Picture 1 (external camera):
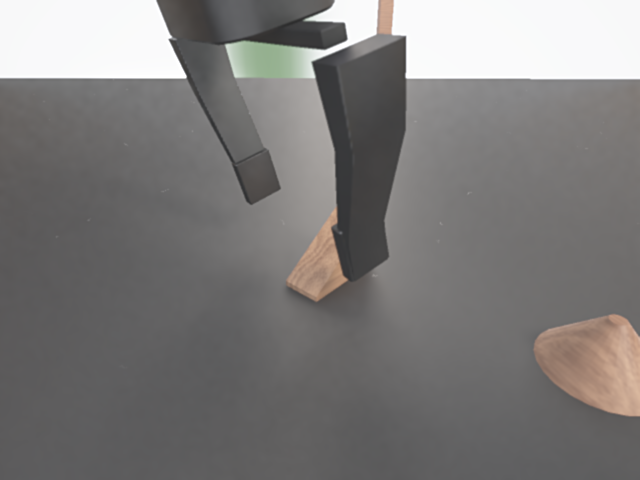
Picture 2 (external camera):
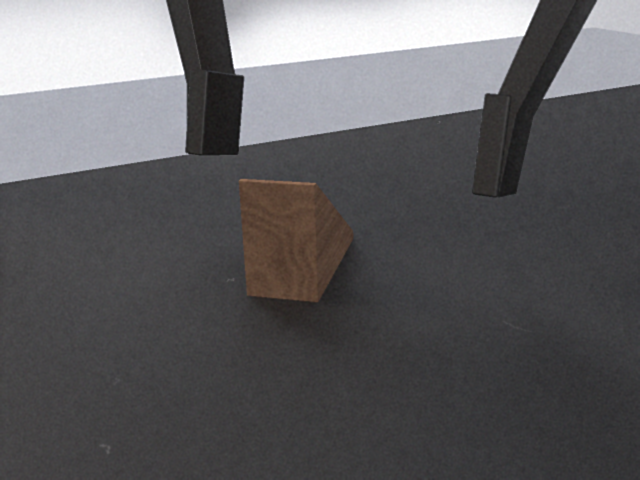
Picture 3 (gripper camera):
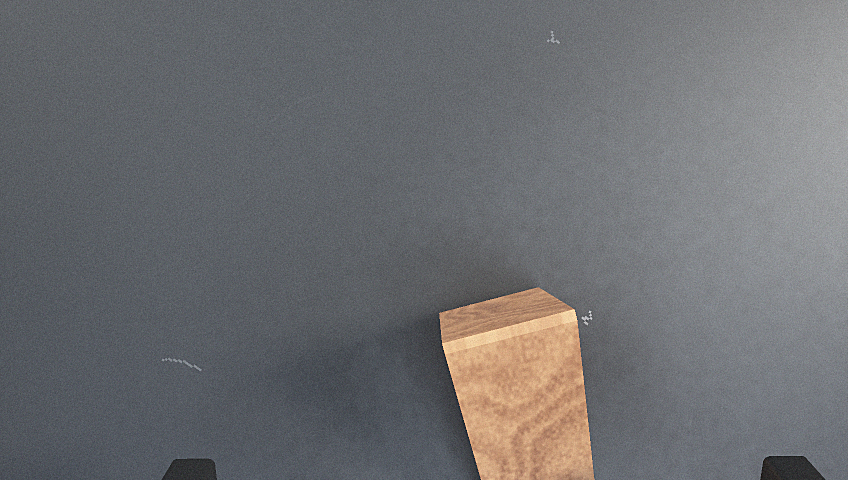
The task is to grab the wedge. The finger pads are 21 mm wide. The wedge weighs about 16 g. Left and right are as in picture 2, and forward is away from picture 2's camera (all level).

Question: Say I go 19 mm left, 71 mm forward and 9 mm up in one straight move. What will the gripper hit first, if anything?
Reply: Nothing
